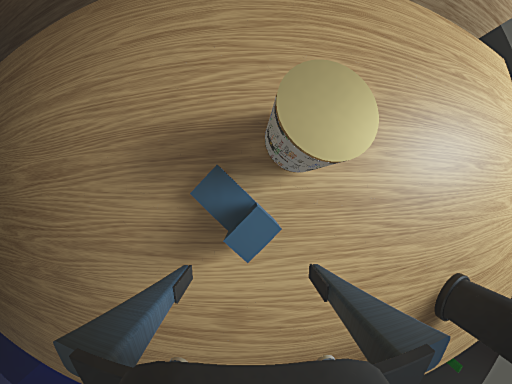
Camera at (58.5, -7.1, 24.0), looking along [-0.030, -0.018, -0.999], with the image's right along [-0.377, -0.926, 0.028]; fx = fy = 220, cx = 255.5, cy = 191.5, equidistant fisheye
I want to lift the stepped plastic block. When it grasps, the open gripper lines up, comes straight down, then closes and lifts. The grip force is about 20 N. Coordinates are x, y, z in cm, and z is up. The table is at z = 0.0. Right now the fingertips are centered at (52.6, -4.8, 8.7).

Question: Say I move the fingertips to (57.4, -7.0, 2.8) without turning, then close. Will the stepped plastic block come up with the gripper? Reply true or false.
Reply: false

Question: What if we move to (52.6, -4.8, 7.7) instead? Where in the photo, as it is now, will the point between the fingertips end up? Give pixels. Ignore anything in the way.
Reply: (250, 268)

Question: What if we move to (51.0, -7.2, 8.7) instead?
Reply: (288, 279)

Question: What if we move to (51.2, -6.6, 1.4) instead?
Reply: (271, 252)

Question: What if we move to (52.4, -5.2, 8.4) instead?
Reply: (257, 271)

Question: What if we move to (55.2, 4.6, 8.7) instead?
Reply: (134, 278)

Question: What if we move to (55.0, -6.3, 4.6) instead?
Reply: (256, 226)

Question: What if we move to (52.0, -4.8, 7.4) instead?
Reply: (253, 273)

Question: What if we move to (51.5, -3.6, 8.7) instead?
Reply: (242, 290)
